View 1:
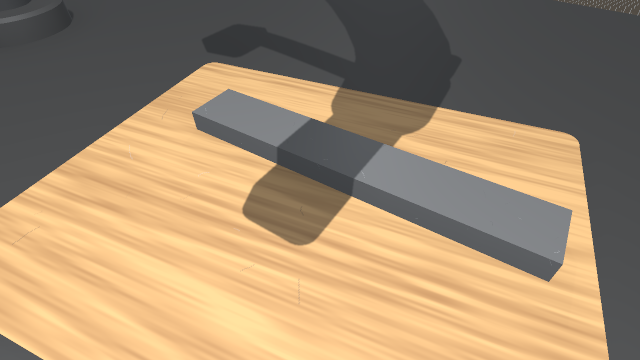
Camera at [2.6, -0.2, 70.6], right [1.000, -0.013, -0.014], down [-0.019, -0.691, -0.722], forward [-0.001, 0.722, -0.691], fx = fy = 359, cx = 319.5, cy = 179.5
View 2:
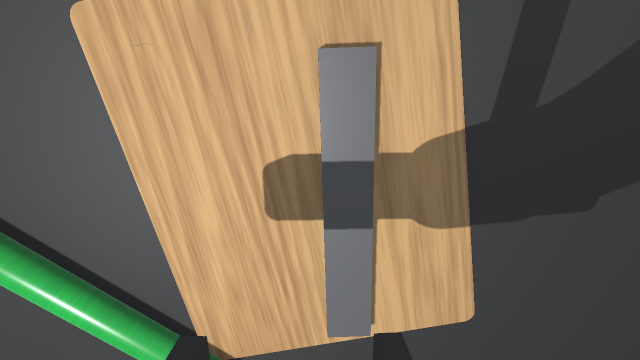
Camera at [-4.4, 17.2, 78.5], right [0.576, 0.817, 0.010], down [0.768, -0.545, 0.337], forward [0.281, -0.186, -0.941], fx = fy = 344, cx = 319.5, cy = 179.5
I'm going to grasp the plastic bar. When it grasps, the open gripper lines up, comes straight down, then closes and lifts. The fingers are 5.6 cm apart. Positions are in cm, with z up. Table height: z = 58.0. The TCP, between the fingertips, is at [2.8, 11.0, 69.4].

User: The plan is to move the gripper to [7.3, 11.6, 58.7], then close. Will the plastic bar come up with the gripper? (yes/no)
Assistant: yes

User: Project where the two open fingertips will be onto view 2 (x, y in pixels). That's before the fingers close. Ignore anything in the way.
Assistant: [306, 261] and [390, 259]

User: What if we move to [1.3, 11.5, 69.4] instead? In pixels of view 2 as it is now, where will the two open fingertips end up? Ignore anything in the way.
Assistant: [190, 316] and [361, 314]

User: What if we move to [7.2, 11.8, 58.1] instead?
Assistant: [308, 254] and [390, 252]

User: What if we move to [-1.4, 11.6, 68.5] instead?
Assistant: [145, 242] and [315, 239]

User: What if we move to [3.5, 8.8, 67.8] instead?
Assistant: [189, 355] and [327, 353]

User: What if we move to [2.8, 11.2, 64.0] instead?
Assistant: [244, 261] and [358, 259]

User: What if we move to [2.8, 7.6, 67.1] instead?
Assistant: [164, 345] and [296, 343]
